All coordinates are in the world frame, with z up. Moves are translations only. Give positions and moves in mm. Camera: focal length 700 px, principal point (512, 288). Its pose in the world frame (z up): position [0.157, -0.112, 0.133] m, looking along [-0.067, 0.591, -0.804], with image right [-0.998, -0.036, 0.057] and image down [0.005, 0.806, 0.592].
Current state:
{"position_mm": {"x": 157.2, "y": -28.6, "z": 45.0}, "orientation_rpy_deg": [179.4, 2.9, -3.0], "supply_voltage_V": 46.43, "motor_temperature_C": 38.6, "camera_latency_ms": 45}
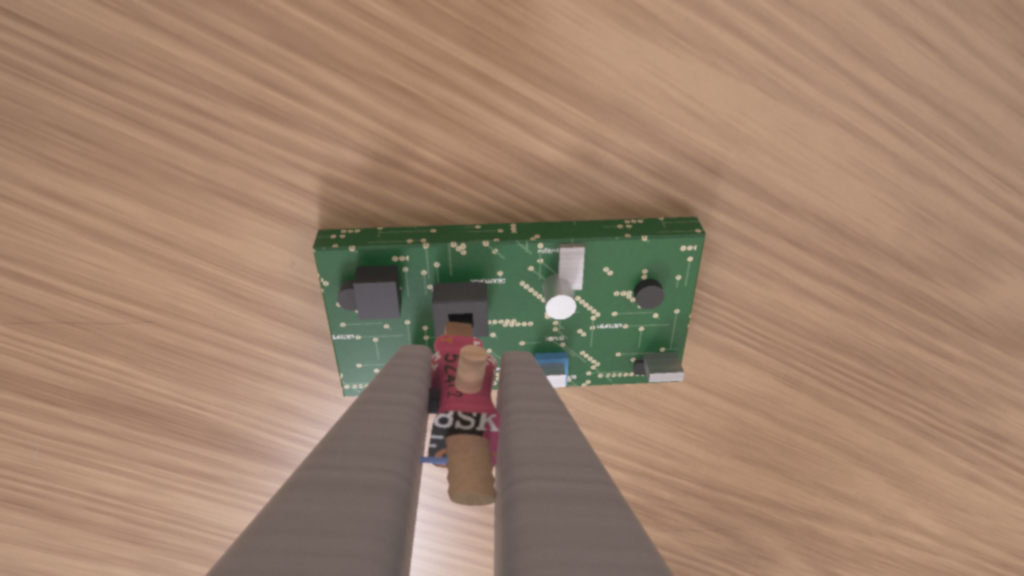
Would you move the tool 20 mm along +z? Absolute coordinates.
{"x": 157.2, "y": -28.6, "z": 65.0}
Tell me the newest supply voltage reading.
46.43 V
